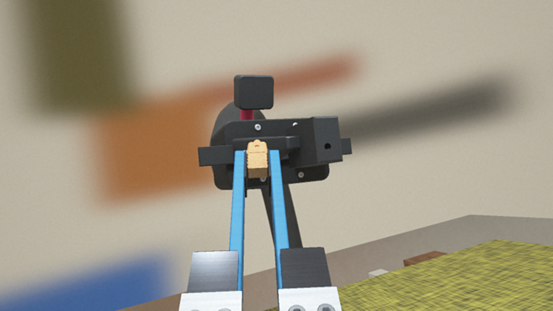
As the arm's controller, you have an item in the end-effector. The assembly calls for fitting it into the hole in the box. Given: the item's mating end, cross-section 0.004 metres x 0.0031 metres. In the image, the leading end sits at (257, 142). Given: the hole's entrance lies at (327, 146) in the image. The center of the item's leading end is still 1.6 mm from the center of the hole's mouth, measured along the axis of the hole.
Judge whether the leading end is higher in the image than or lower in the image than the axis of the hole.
higher
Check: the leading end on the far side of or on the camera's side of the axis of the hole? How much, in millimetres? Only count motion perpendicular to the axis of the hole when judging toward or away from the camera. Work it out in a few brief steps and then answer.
Leading end at (257, 142), hole at (327, 146)
Gap along the axis ≈ 1.6 mm
Pushed straight in, it lands at (256, 143)
Its miss has a component of 66.8 px towards the camera
Scale that way ≈ 1.59 px/mm
Offset = 66.8 / 1.59 = 42.0 mm
Answer: camera's side, 42.0 mm
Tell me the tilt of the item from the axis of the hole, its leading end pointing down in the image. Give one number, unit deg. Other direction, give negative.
-23
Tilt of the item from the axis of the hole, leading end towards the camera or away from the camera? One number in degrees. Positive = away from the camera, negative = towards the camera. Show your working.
Leading end at (257, 142)
30 mm back along its center line: (257, 167)
If it were straight, that would be at (275, 134)
The difference has a component of 23.8 px towards the camera
At about 2.02 px/mm, that's 23.8 / 2.02 = 11.8 mm
Its rear end leans asin(11.8 / 30) = 23° that way, so its leading end points away from the camera
Answer: 23
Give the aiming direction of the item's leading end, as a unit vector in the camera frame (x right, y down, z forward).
[-0.06, -0.41, 0.91]
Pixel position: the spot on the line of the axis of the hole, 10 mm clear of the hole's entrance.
(336, 144)
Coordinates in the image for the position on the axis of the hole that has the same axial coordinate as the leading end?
(329, 146)
